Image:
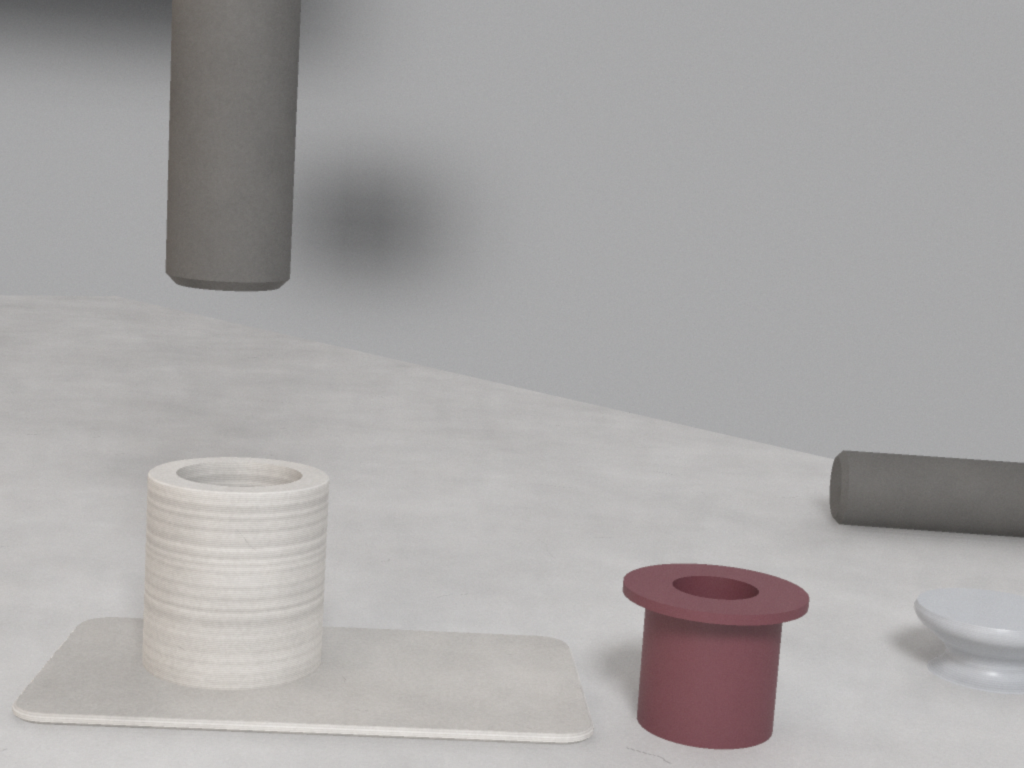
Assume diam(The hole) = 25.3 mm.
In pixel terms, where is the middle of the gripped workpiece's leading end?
(228, 285)
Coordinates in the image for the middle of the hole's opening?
(239, 473)
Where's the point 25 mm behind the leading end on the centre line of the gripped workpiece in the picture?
(232, 159)
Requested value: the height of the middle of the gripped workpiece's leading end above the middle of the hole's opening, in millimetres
38.0
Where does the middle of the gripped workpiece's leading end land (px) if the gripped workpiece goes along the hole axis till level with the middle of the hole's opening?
(221, 470)
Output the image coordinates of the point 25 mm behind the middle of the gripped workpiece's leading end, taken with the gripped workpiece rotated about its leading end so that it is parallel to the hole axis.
(232, 159)
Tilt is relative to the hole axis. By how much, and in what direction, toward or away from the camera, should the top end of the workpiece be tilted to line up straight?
2.3° away from the camera
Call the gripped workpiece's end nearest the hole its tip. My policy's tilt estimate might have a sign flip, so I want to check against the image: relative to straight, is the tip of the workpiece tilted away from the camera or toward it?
The tip is tilted away from the camera.
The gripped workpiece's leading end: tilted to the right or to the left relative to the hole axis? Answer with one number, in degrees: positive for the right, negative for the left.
0.2
